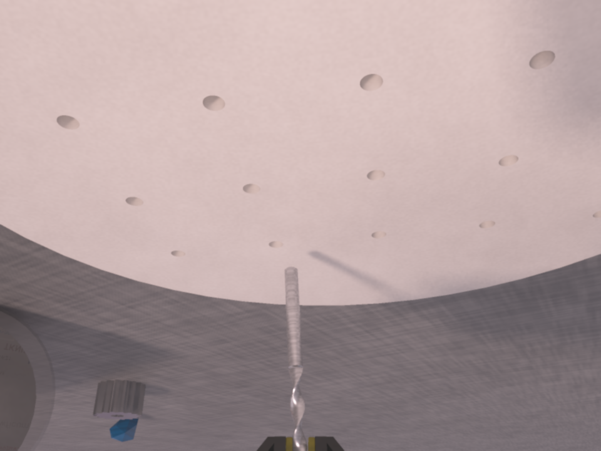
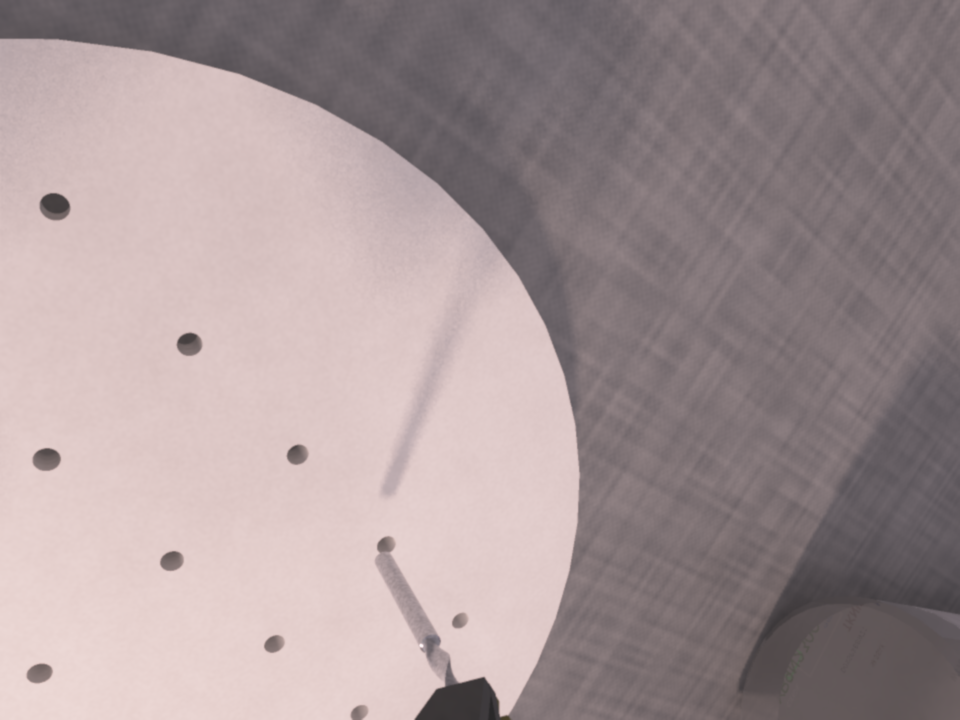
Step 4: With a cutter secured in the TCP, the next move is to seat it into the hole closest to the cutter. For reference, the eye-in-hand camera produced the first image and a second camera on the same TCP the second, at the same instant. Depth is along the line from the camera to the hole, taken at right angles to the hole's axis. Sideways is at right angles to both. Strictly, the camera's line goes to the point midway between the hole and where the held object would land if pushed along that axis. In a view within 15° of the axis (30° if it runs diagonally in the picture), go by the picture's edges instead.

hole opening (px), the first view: x=276, y=244
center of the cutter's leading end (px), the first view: x=291, y=269
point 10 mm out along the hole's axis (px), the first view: x=276, y=283
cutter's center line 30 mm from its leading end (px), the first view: x=297, y=405
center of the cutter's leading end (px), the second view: x=383, y=559
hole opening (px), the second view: x=386, y=545
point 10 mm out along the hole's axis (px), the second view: x=406, y=577
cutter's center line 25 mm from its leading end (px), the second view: x=437, y=655
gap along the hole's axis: 7 mm
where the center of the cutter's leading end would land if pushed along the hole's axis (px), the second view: x=369, y=536
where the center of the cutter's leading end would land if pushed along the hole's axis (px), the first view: x=290, y=241

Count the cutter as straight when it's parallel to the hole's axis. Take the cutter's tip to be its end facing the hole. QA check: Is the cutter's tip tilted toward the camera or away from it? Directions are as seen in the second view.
The tip is tilted 2° away from the camera.

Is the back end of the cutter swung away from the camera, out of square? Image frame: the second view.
No

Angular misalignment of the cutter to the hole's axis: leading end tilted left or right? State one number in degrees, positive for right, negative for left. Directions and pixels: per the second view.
1

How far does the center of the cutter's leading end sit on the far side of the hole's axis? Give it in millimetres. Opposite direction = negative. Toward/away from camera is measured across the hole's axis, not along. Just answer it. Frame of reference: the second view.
-3

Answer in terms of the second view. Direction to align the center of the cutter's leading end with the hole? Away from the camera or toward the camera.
away

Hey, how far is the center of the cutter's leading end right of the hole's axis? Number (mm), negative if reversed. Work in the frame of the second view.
-2
